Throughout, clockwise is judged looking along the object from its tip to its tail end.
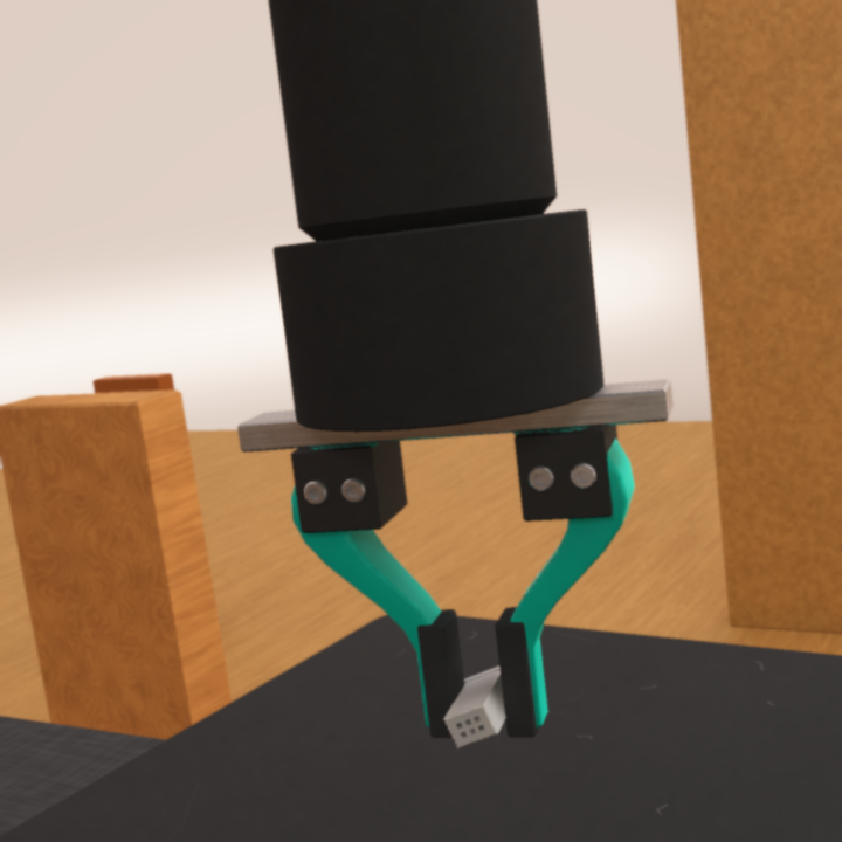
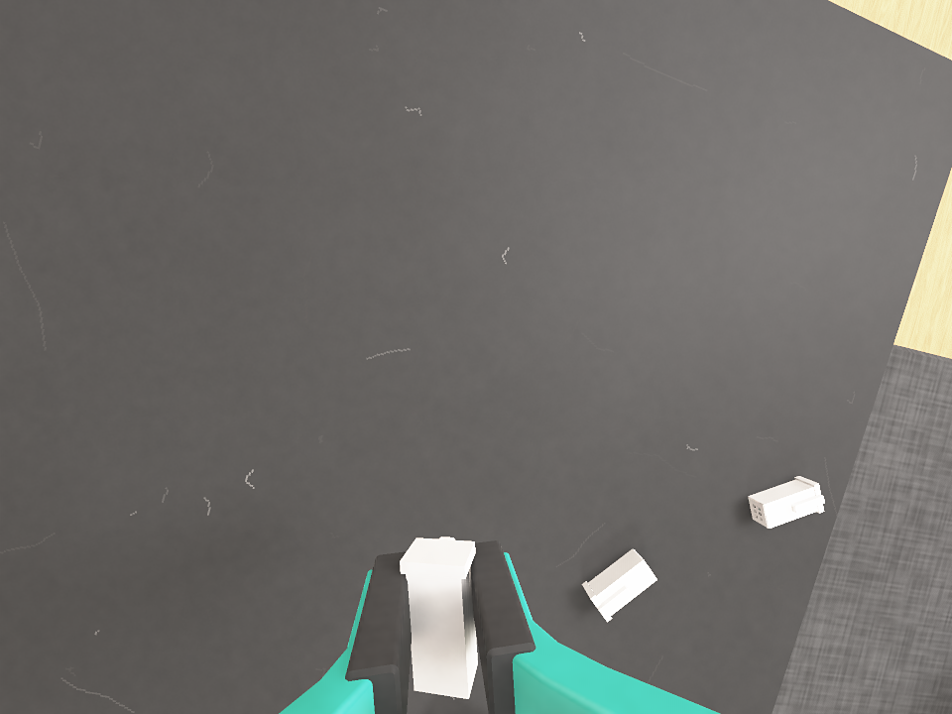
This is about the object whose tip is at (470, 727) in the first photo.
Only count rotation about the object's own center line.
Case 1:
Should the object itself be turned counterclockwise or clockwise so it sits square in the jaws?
Clockwise

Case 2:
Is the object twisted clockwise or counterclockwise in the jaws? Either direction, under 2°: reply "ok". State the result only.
Counterclockwise
